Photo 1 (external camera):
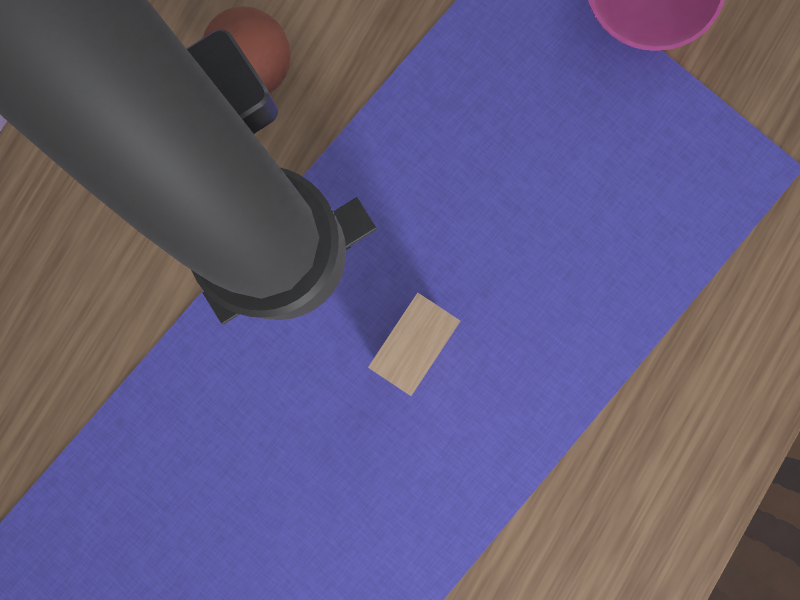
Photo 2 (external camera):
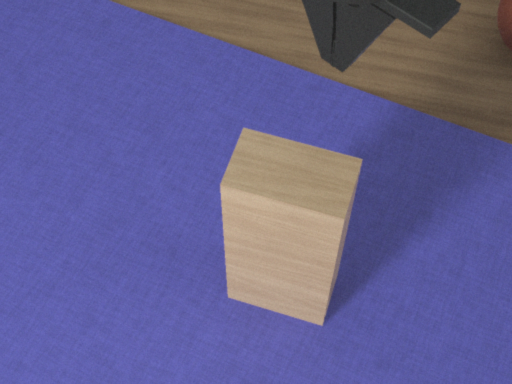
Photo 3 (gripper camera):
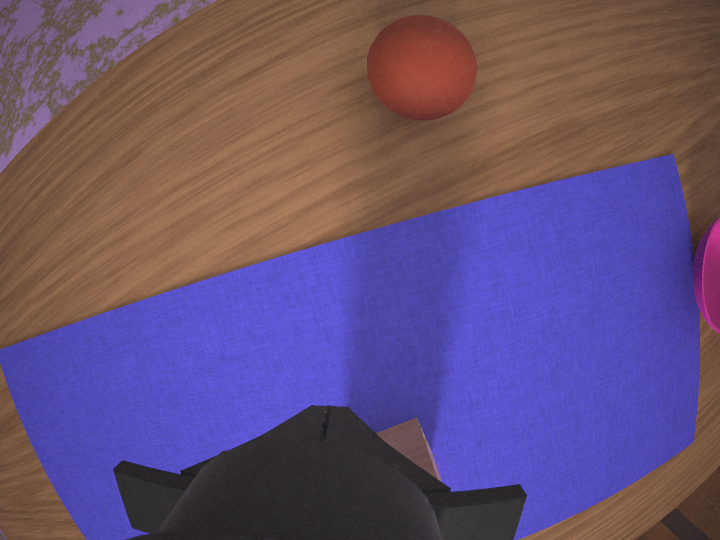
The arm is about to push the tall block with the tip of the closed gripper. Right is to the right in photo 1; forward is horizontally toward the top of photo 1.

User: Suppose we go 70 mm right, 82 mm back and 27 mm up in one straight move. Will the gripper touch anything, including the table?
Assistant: Yes.
